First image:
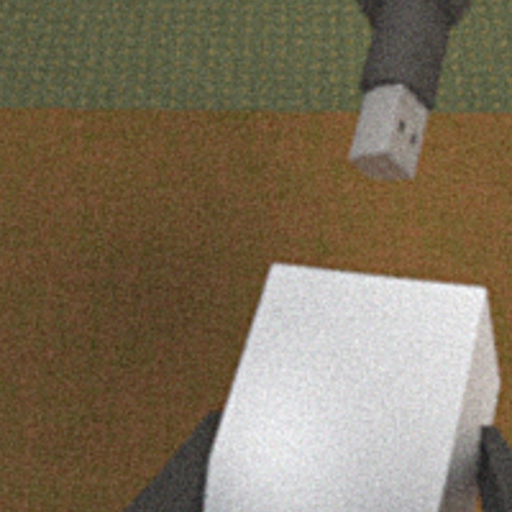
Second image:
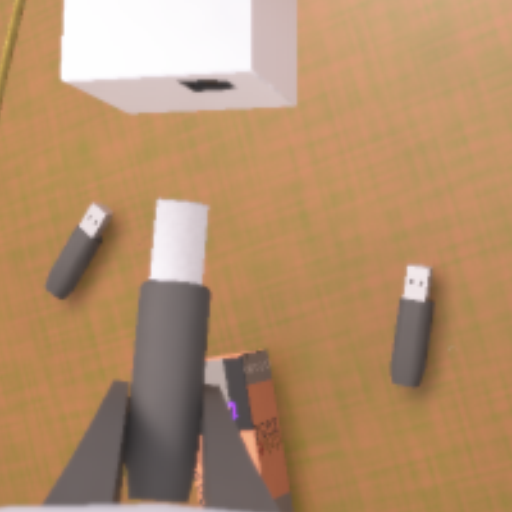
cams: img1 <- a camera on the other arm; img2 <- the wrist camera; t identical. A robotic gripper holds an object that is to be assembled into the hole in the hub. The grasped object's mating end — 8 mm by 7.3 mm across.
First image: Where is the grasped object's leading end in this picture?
[378, 167]
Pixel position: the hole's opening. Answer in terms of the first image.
[345, 300]
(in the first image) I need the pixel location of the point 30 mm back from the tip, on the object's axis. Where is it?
[419, 5]
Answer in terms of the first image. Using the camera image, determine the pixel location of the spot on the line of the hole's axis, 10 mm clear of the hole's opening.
[361, 243]
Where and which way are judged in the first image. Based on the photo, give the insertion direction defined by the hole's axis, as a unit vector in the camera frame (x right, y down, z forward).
[-0.20, 0.73, -0.65]
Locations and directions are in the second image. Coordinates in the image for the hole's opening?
[208, 85]
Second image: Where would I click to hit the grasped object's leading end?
[182, 207]
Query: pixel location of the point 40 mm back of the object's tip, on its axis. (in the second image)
[159, 483]
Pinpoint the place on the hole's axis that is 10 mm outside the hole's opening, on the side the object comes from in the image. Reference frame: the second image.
[207, 150]
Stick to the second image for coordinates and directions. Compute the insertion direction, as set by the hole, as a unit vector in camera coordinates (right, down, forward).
[0.01, -0.97, 0.25]
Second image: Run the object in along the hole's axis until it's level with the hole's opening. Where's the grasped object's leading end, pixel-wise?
[185, 76]
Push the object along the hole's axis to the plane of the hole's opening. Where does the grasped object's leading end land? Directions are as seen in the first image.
[347, 277]
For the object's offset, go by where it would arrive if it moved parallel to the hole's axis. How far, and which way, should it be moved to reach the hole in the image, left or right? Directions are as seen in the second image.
3.6 mm right
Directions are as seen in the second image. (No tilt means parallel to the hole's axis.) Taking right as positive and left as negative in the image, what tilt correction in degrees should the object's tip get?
-4°
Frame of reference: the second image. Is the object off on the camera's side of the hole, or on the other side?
the camera's side
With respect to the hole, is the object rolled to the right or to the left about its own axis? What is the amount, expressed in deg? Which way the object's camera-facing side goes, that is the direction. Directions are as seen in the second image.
Right, 20 degrees
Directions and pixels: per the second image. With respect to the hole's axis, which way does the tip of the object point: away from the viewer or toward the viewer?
Away
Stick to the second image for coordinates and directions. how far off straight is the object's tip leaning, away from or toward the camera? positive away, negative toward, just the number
+8°
